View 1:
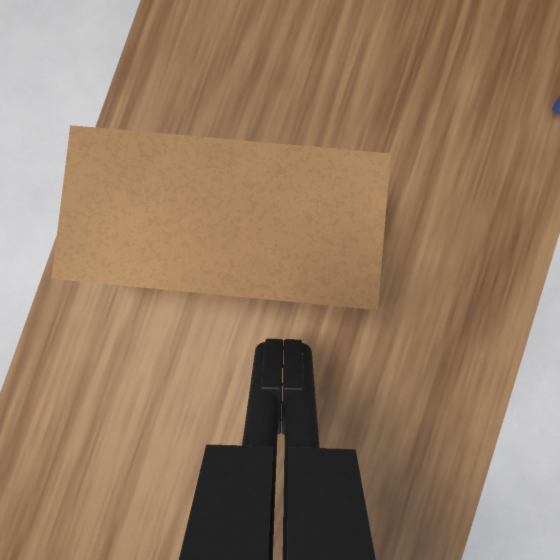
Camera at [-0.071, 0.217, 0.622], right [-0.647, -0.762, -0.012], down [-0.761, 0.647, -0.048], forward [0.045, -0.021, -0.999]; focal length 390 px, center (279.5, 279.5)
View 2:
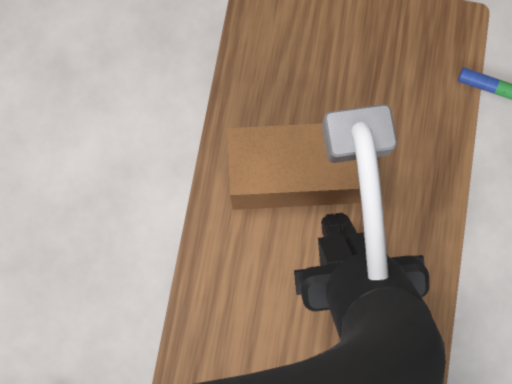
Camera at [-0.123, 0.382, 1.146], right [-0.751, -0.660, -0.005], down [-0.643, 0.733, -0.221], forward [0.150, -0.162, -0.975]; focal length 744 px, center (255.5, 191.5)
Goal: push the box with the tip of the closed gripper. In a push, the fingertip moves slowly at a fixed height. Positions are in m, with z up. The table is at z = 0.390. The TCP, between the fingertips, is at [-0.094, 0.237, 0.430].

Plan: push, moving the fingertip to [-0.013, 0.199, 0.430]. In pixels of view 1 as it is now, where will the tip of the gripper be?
[236, 186]

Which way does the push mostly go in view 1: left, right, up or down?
up

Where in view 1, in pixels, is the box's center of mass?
[232, 230]

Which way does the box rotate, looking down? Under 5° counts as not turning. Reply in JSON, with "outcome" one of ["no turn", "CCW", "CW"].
{"outcome": "CCW"}

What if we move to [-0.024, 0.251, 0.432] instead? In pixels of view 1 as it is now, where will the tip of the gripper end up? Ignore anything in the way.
[170, 271]

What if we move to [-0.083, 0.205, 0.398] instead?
[313, 301]
